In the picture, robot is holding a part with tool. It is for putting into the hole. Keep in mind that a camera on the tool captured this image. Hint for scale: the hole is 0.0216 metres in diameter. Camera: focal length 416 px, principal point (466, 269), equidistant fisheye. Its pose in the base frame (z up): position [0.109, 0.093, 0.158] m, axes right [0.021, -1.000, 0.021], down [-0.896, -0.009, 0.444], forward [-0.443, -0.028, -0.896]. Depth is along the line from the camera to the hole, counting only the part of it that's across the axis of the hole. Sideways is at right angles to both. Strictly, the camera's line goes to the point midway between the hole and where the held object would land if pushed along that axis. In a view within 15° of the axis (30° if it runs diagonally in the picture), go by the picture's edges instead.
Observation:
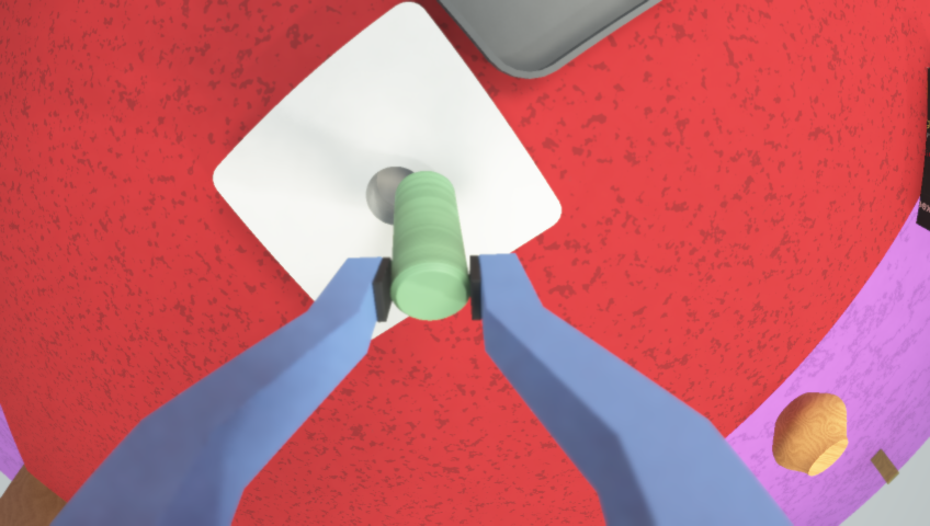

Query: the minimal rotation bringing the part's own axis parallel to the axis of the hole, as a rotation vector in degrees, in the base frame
[-5, 15, 0]

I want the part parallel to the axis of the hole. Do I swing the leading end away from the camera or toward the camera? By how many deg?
Away, 13°

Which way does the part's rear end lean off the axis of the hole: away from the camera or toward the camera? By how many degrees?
Away, 13°

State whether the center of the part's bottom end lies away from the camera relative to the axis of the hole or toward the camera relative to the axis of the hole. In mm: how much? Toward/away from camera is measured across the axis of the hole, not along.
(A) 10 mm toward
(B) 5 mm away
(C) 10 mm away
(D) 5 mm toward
D

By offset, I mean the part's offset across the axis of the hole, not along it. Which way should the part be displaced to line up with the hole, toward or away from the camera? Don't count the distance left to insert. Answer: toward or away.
away

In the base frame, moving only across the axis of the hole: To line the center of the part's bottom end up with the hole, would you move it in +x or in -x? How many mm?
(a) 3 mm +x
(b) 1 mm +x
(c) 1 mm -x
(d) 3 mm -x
c

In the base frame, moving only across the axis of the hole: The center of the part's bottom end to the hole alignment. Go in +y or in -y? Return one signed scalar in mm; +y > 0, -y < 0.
+10

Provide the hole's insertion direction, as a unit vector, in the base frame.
[0.00, 0.00, -1.00]

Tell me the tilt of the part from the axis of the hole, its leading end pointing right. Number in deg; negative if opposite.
-11

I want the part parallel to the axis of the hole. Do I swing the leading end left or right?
Right
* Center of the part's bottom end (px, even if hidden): (425, 195)
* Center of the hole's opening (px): (396, 196)
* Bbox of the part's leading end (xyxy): [399, 172, 450, 216]
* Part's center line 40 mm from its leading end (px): (429, 274)
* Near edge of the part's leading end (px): (434, 174)
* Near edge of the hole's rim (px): (406, 168)
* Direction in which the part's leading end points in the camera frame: [-0.11, -0.66, 0.74]
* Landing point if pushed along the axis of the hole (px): (425, 193)
